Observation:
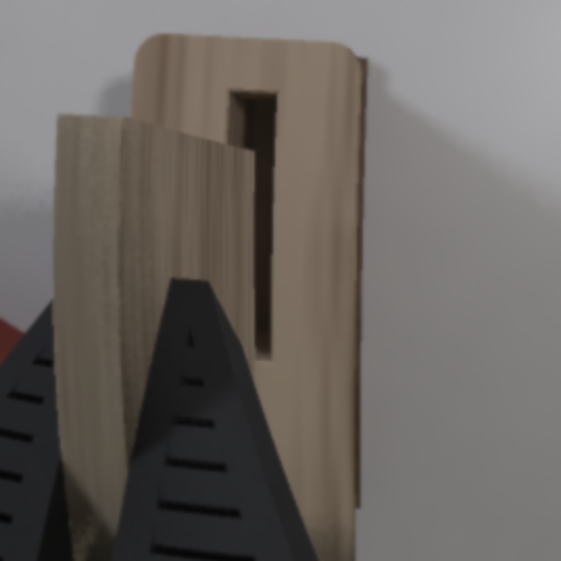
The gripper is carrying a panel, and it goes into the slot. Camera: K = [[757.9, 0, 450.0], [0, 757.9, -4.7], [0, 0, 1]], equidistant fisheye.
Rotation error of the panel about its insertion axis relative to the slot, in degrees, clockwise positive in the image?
-1.6
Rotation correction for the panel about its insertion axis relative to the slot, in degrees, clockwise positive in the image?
+1.6
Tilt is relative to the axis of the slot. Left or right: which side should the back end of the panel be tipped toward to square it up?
Right
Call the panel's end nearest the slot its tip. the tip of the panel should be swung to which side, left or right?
left
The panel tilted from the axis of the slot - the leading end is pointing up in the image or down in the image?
Down
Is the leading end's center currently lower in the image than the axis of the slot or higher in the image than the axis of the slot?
Lower
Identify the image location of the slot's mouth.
[248, 229]
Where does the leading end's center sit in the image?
[232, 296]
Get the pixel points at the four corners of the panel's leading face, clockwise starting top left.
[212, 150], [254, 151], [258, 437], [216, 433]
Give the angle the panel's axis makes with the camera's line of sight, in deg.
16.3
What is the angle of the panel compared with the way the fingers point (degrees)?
55.6
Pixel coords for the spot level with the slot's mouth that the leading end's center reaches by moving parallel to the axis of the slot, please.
[245, 281]
